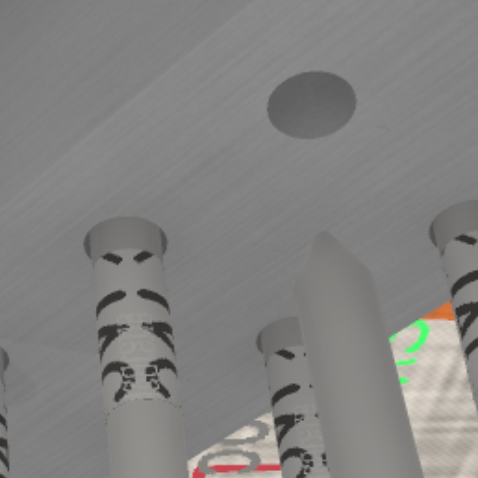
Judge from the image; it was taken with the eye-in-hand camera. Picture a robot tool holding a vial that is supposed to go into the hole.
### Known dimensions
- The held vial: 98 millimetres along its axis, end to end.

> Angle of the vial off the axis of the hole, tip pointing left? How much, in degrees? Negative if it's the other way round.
+1
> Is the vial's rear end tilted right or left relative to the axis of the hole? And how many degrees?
1 degree right
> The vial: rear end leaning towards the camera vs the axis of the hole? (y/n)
yes
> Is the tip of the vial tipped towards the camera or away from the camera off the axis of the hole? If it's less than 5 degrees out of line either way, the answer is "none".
away
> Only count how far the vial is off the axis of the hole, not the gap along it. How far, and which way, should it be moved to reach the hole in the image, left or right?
1.8 mm right
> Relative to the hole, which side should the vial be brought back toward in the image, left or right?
Right
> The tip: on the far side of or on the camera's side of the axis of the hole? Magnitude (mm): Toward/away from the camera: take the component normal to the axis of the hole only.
1.7 mm to the far side
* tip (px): [323, 239]
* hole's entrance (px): [312, 106]
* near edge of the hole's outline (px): [305, 72]
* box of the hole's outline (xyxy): [267, 71, 356, 138]
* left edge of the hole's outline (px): [267, 114]
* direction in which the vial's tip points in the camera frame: [-0.19, -0.81, 0.56]
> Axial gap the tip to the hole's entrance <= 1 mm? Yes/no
no
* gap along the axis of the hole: 20.2 mm
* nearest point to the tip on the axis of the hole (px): [335, 227]
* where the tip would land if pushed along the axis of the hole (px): [300, 118]
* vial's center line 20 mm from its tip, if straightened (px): [348, 373]
